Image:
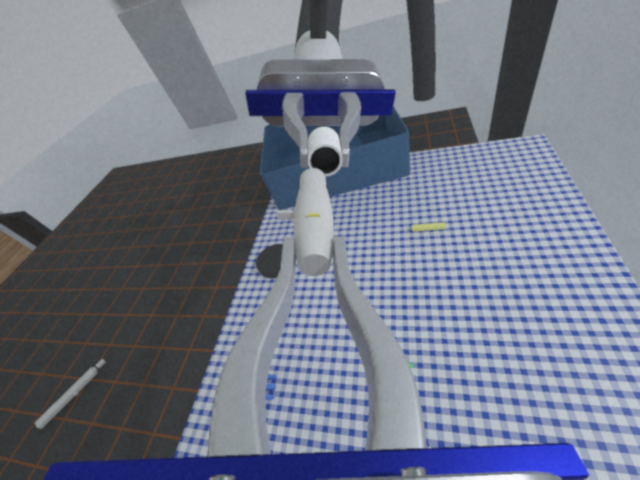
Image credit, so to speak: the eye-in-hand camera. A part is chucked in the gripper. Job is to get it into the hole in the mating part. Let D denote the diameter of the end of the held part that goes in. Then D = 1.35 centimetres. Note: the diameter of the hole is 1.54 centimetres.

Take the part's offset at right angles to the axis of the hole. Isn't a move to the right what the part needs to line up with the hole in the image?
Yes
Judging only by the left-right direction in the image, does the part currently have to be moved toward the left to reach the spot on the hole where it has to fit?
No
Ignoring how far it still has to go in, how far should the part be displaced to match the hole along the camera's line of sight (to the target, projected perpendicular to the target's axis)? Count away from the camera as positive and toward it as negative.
-5.3 mm
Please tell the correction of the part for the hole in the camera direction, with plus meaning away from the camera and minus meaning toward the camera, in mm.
-5.3 mm
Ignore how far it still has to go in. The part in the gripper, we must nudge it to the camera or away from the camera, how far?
To the camera, 5.3 mm.
